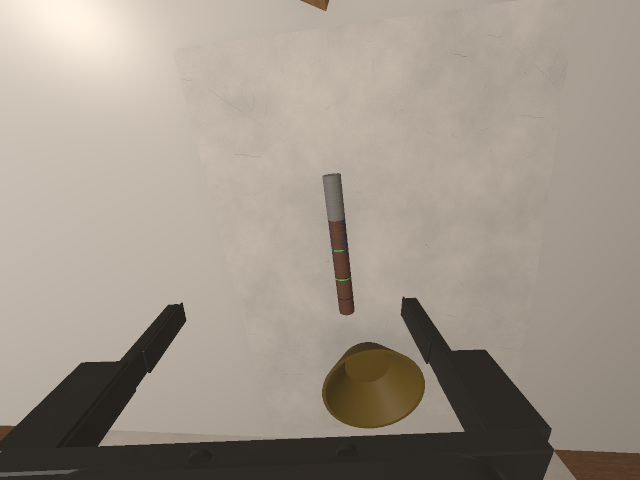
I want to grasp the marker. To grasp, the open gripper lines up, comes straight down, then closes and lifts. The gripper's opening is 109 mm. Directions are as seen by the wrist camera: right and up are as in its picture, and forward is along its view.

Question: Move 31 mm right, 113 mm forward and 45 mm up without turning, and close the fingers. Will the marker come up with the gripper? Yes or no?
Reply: No

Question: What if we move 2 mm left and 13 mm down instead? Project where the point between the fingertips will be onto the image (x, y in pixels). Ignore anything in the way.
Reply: [291, 335]

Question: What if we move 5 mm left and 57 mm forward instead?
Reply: [294, 288]
